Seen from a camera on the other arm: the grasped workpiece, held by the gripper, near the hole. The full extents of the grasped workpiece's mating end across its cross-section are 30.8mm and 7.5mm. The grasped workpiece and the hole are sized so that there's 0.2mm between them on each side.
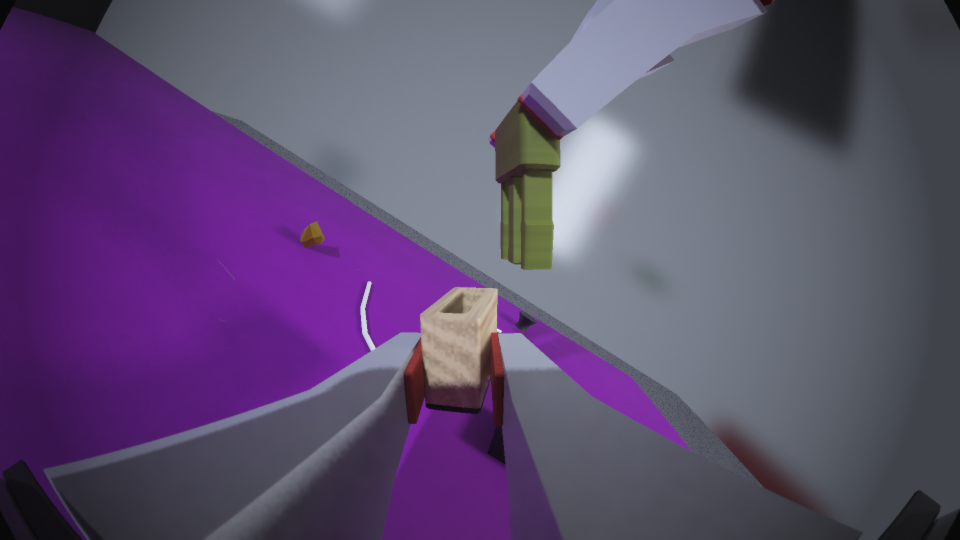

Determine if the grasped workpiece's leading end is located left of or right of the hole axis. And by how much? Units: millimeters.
Right, 17.3 mm
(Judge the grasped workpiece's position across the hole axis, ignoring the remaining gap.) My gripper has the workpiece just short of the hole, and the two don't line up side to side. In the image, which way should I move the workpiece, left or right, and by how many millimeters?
Left, 17.3 mm
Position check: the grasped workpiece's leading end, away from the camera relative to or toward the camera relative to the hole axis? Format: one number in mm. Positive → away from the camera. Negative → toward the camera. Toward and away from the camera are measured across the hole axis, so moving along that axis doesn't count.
-3.3
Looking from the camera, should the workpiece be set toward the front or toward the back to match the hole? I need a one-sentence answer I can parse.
It should be set toward the back.
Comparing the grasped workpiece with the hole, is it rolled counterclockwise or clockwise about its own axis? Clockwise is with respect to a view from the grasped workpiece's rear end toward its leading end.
Counterclockwise
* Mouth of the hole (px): [464, 299]
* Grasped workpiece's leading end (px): [523, 263]
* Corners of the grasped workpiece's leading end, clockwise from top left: [500, 258], [522, 258], [552, 269], [524, 269]
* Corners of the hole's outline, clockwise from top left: [437, 312], [462, 289], [485, 290], [467, 313]
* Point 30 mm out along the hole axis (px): [464, 200]
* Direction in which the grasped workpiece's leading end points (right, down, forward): [0.00, 0.99, 0.14]
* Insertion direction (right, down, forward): [0.00, 0.99, 0.14]
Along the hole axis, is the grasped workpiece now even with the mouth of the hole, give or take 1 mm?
No
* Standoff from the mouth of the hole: 11.8 mm
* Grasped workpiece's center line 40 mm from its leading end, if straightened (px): [522, 126]
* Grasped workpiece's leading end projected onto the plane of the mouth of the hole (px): [522, 302]
